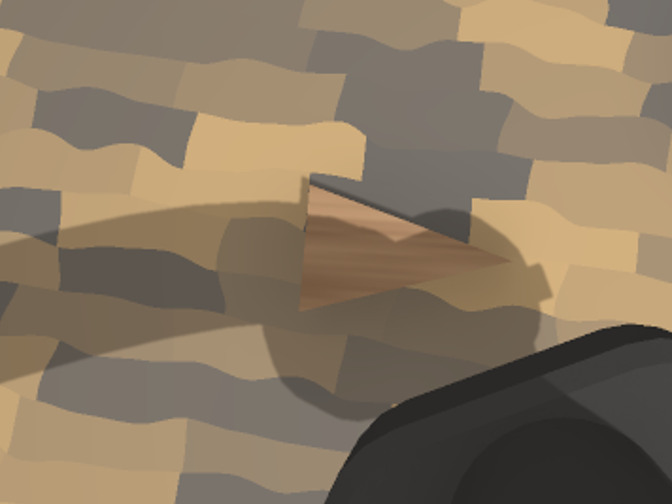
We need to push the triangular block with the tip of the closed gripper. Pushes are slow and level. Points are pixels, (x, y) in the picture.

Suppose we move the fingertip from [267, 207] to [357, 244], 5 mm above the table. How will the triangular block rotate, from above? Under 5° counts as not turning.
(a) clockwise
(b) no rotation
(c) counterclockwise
b
